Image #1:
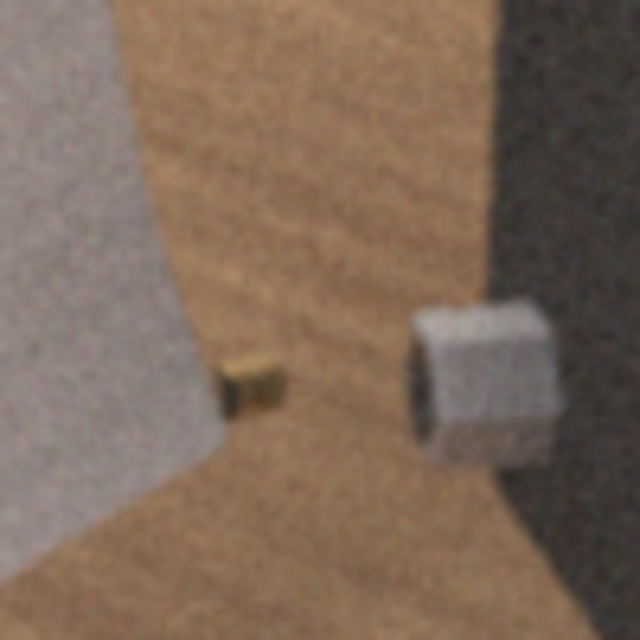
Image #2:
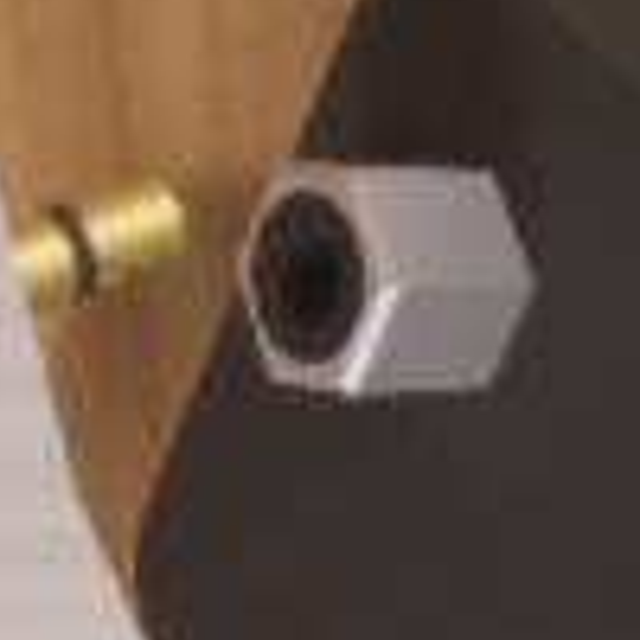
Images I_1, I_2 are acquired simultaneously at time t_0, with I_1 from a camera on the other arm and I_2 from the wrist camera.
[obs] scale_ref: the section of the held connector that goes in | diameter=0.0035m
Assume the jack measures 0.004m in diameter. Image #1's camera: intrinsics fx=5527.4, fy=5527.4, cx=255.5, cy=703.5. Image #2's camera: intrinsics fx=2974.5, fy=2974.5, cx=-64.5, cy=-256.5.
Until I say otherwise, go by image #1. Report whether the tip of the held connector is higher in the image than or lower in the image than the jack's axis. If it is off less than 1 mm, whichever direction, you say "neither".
higher
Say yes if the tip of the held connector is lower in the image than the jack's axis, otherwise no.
no
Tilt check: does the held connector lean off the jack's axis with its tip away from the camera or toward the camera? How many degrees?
20° away
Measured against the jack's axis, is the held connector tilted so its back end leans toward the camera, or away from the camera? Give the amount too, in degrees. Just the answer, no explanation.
20° toward
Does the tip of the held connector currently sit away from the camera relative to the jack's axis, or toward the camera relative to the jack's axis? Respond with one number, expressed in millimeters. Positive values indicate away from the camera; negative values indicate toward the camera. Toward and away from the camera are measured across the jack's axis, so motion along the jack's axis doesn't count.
2.9
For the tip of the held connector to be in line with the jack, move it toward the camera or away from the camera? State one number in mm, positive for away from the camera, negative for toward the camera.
-2.9
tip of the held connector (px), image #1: [278, 382]
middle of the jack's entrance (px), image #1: [420, 392]
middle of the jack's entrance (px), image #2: [307, 276]
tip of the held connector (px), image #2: [169, 213]
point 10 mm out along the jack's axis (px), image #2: [108, 280]
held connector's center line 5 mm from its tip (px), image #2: [56, 254]
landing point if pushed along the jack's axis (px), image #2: [336, 212]
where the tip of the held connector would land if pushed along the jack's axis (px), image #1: [407, 372]
